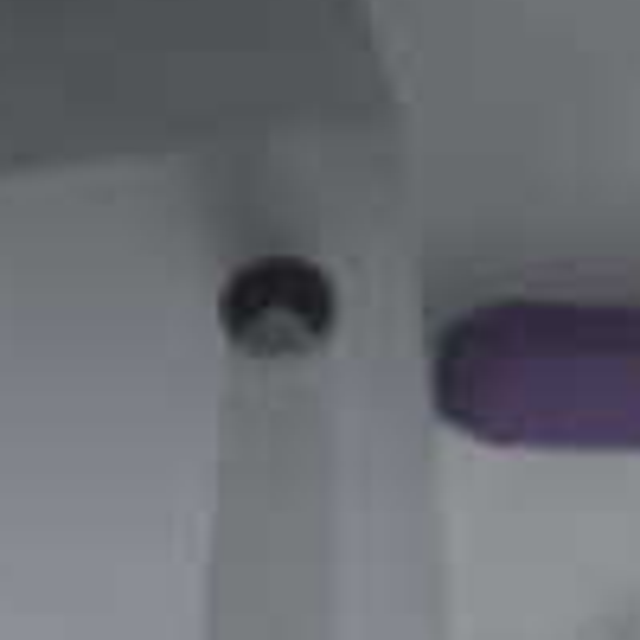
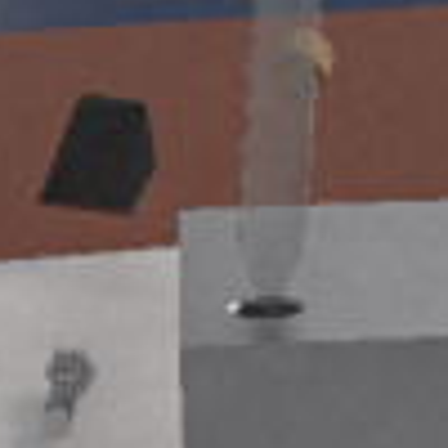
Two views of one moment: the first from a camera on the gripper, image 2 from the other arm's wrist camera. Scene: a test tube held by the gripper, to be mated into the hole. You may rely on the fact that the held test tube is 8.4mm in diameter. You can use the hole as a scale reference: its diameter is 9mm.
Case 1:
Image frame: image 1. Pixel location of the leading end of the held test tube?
(279, 319)

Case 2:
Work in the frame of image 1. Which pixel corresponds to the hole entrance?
(278, 309)

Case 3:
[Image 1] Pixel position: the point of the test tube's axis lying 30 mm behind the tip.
(273, 539)

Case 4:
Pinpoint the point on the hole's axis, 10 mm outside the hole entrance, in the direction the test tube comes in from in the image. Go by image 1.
(288, 374)

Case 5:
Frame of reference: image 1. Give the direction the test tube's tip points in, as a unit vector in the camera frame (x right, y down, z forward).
[0.00, -0.59, 0.81]

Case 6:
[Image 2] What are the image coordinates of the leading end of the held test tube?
(268, 303)

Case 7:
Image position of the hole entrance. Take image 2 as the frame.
(268, 307)

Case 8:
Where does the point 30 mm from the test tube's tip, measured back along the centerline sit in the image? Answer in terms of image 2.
(282, 75)

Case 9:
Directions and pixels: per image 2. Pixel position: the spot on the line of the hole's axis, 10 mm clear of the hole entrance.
(265, 231)

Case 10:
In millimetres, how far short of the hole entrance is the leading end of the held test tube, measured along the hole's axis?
0.2 mm

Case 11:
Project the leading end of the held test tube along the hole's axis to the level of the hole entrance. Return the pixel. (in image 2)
(268, 305)

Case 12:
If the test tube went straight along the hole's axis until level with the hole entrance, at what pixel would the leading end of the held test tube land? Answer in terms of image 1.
(279, 317)

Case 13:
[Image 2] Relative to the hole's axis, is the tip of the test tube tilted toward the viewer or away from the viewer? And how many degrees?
away, 1°

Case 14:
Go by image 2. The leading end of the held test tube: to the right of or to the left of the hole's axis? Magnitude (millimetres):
0.0 mm

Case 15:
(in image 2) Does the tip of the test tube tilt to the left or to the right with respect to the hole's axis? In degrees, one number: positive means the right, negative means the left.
-5

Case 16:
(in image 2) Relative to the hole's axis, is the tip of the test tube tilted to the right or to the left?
left
